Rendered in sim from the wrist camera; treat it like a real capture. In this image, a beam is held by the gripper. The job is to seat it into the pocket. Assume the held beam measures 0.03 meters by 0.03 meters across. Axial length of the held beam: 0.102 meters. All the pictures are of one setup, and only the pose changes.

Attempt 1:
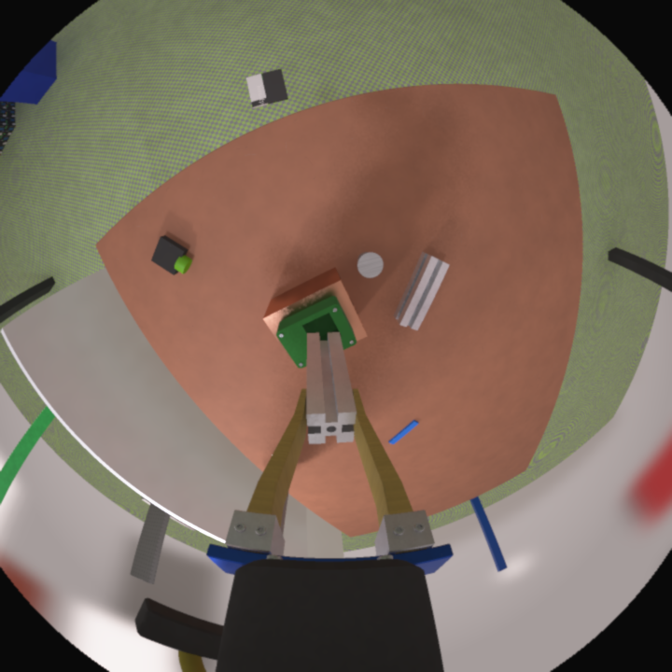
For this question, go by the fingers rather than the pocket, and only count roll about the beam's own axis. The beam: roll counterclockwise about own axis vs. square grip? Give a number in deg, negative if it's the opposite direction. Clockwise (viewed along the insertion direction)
-0.3

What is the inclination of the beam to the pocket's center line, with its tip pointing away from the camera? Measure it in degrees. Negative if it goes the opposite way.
0.0

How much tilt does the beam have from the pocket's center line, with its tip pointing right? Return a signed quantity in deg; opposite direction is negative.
0.0

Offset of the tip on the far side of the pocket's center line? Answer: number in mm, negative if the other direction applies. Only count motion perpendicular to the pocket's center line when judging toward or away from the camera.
2.6

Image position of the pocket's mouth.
(322, 331)

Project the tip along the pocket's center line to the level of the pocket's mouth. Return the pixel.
(322, 333)

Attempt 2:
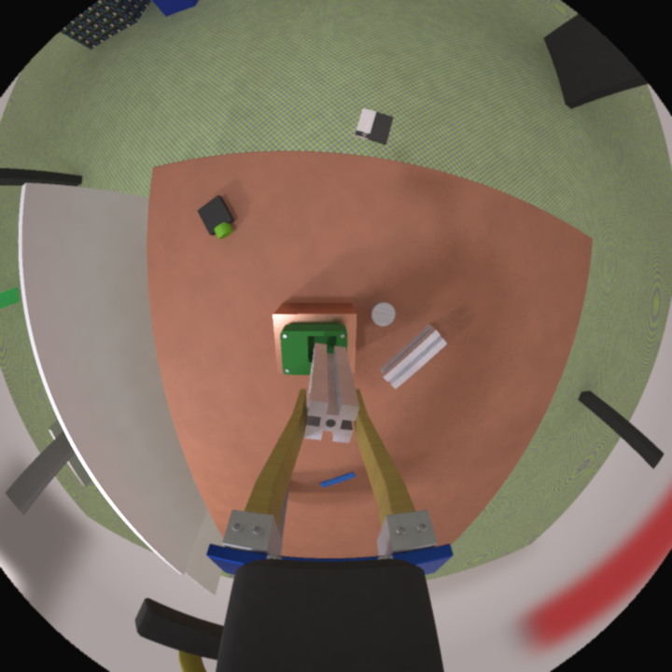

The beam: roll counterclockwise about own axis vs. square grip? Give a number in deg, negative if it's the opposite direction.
-9.6

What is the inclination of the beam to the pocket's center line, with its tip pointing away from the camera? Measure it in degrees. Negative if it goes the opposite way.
1.9

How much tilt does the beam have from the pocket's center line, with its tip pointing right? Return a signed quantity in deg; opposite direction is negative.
-0.8

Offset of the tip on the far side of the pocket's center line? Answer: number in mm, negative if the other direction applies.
-2.3

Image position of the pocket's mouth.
(322, 349)

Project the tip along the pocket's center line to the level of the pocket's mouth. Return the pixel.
(327, 347)

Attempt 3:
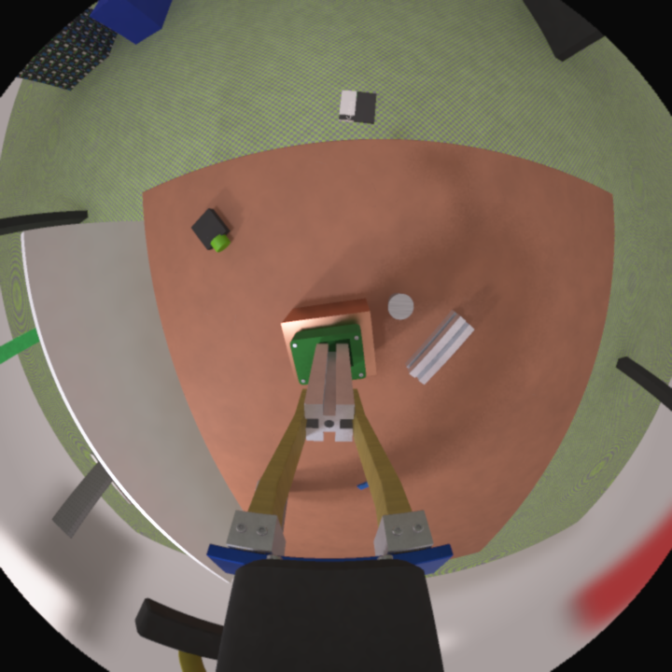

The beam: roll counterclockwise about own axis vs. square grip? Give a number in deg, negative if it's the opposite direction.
-0.1

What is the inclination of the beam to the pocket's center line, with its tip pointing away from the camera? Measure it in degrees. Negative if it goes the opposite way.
2.7

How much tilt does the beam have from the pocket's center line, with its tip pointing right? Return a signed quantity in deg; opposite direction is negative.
-2.1

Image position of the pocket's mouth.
(336, 354)

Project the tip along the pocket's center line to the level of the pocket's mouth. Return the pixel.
(332, 354)

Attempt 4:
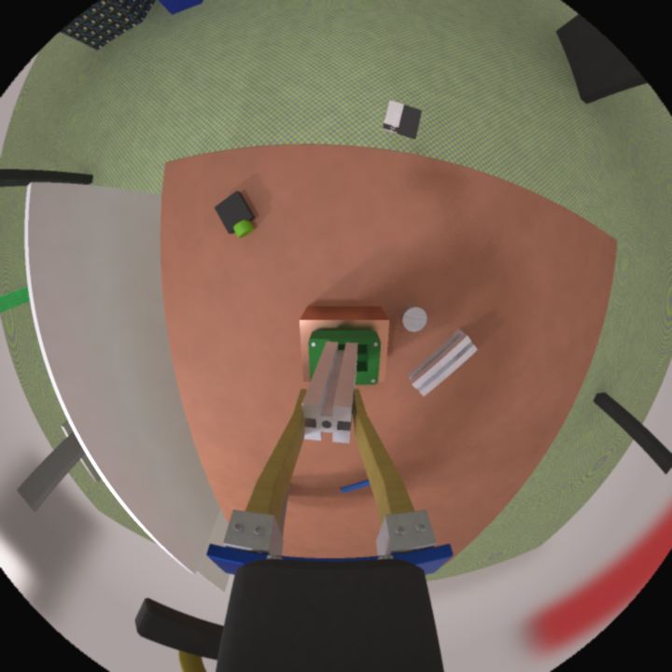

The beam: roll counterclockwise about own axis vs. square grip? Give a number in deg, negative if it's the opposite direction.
0.0

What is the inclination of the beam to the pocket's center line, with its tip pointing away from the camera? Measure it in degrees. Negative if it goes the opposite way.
0.5

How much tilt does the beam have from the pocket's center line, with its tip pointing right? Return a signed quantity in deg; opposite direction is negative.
5.1

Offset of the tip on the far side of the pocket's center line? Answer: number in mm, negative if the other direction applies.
-7.4

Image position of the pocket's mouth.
(353, 358)

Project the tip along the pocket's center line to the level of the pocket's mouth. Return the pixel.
(341, 352)

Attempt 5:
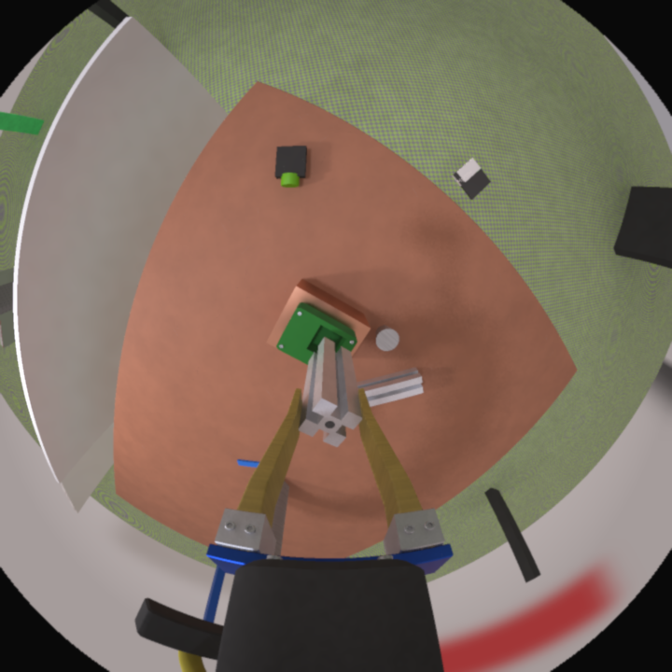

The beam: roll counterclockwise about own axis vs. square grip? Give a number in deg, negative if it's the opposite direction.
-31.5

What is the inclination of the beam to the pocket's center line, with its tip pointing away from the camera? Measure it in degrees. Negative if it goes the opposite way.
0.3

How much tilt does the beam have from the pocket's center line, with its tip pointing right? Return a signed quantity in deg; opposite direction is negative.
-0.1

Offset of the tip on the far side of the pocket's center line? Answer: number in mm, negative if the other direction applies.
3.3

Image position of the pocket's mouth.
(326, 344)

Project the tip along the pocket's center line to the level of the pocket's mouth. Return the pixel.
(329, 346)

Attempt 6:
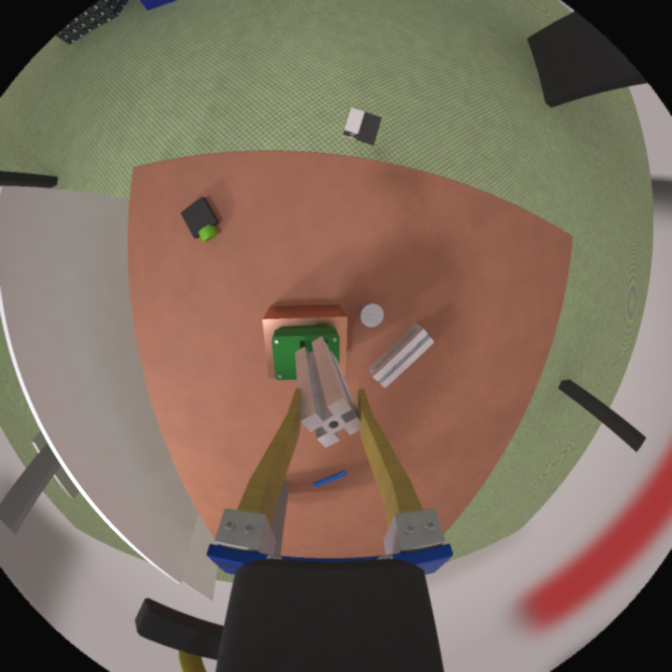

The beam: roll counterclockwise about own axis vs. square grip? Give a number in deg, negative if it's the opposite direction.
30.5

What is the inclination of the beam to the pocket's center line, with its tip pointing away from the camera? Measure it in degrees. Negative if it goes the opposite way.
-0.5

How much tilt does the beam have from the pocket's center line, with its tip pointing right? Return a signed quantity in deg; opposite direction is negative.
-2.9

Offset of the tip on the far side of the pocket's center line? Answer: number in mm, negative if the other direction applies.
-9.8

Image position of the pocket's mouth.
(314, 353)

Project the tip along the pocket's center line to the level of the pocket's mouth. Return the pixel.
(314, 345)

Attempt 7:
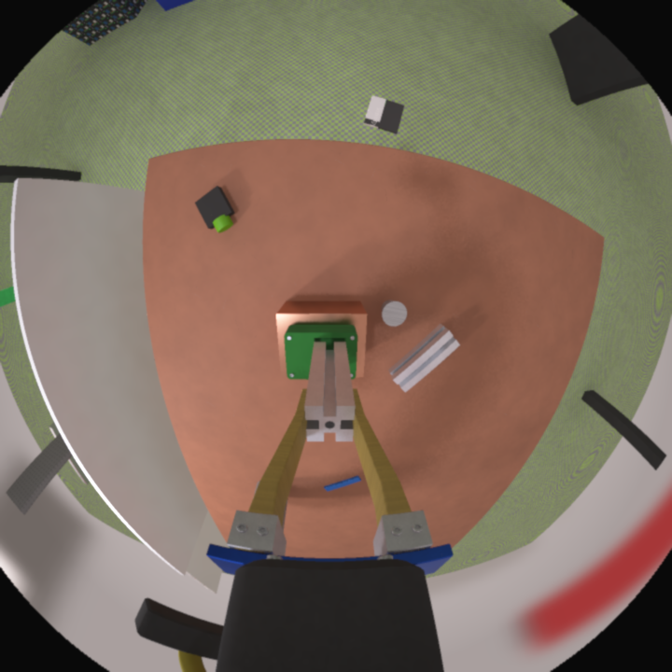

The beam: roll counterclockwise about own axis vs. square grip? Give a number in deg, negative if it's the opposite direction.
0.0

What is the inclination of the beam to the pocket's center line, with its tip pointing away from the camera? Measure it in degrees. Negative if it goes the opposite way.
0.0

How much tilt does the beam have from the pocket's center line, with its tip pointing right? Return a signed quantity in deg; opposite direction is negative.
0.0

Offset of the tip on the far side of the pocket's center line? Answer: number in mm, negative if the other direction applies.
0.0

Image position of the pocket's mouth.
(329, 352)

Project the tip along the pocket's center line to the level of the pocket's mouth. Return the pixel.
(329, 352)

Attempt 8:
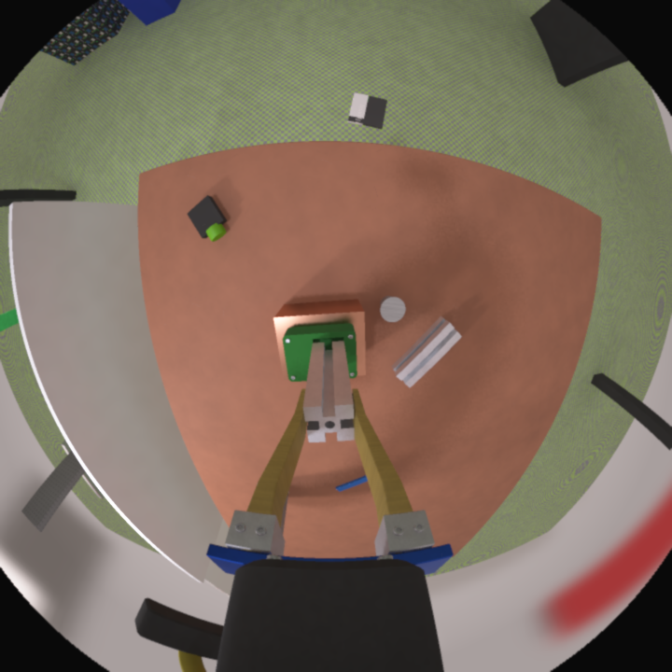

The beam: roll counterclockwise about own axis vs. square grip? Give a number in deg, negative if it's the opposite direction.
4.1

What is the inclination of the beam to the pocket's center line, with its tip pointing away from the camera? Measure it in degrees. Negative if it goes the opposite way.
0.0

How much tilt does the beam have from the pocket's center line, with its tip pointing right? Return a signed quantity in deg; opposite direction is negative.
-0.3

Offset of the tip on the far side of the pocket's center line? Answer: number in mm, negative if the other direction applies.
0.2

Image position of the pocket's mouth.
(329, 352)

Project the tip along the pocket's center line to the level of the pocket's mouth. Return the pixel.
(329, 352)
